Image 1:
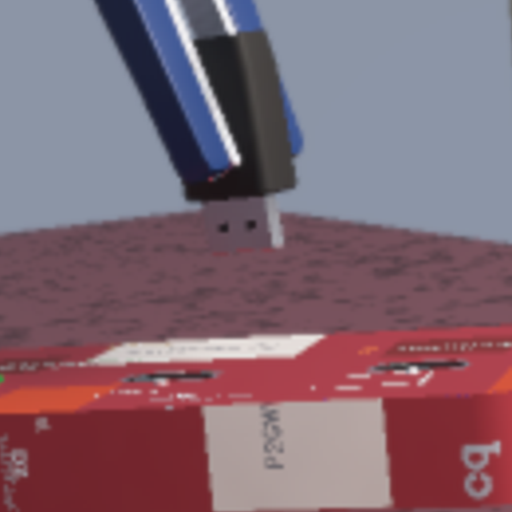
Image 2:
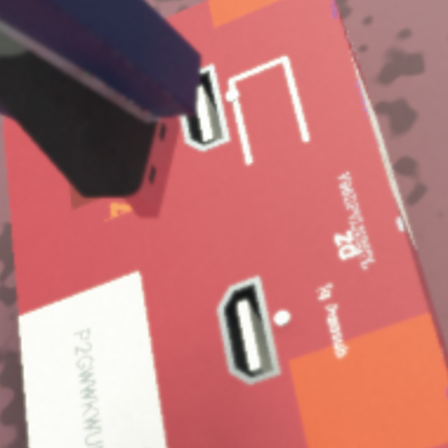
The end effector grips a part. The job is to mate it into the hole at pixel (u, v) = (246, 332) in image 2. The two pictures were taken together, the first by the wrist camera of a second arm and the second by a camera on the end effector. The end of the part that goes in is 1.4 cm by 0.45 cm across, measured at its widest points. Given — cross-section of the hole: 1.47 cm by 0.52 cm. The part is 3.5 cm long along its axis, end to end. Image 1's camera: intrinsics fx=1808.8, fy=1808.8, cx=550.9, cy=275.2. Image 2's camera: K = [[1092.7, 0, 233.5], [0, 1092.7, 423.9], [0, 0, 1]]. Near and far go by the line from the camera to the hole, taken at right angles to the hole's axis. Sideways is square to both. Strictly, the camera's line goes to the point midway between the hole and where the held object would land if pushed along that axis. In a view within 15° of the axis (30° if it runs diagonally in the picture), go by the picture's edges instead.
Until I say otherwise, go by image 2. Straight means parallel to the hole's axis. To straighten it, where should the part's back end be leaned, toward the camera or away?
It should be leaned away from the camera.
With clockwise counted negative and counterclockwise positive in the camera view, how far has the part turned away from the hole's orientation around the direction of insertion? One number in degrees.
-23.3°
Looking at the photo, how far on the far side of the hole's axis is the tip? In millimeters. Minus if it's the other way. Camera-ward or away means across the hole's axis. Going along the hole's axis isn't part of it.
14.8
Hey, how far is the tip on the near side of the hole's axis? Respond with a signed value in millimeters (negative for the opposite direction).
-14.8
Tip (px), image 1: (250, 249)
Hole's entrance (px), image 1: (172, 376)
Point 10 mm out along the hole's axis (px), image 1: (166, 317)
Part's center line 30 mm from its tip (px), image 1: (219, 68)
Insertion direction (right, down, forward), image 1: [0.08, 0.99, 0.14]
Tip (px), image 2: (155, 171)
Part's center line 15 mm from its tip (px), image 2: (104, 102)
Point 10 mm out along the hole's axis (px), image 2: (219, 296)
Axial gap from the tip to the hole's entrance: 20.2 mm
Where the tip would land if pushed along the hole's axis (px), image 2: (212, 254)
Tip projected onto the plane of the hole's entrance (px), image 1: (262, 369)
